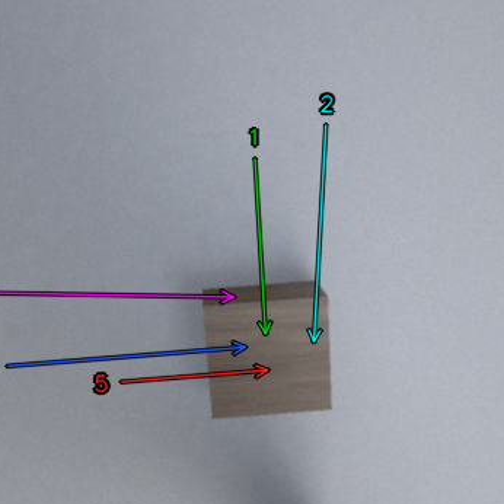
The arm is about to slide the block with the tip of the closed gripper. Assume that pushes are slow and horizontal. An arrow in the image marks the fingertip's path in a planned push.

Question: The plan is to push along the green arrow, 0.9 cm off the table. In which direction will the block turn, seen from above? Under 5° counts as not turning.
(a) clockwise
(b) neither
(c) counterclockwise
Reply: b
